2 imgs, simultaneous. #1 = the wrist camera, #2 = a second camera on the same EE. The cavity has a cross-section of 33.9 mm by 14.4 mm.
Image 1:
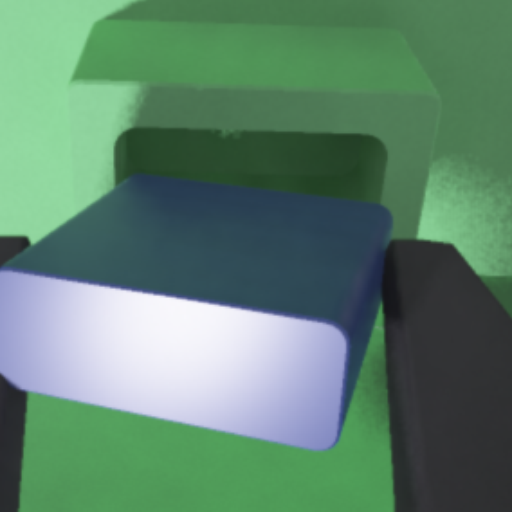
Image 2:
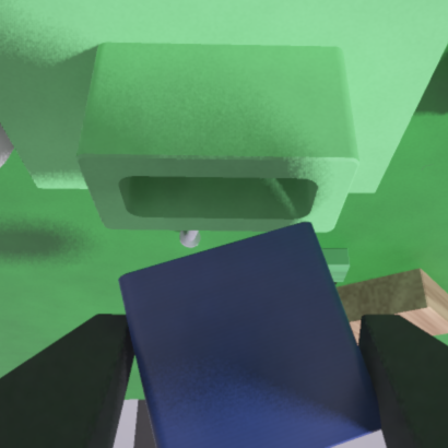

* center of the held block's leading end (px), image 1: (251, 237)
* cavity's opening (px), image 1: (248, 183)
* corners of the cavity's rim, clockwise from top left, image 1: (112, 126), (391, 134), (375, 236), (115, 228)
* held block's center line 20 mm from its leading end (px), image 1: (197, 306)
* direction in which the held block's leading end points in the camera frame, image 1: [0.31, -0.34, 0.89]
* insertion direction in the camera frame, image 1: [0.01, -0.52, 0.85]
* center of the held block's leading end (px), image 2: (217, 255)
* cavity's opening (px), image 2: (218, 199)
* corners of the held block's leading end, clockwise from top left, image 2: (115, 275), (313, 218), (302, 239), (128, 290)
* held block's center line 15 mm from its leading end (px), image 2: (244, 347)
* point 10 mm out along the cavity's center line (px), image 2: (217, 251)
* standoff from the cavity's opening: 11.4 mm
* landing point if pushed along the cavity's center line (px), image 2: (218, 195)
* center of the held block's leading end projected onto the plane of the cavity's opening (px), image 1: (248, 191)

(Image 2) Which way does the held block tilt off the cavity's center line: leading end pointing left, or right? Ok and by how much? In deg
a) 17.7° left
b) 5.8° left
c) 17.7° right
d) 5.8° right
a

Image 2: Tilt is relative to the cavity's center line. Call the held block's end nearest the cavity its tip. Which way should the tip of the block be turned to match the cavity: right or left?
Right

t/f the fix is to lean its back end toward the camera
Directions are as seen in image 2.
true

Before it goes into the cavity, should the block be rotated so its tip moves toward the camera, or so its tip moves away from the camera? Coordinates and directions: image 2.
It should be rotated so its tip moves away from the camera.

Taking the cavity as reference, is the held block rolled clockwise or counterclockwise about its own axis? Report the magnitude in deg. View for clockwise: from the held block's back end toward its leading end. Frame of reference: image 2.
1.4° counterclockwise

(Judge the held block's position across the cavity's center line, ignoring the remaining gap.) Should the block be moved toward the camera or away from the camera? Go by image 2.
away from the camera

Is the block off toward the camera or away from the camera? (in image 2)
toward the camera

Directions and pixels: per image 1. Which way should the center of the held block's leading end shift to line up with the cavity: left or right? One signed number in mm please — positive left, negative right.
-0.1
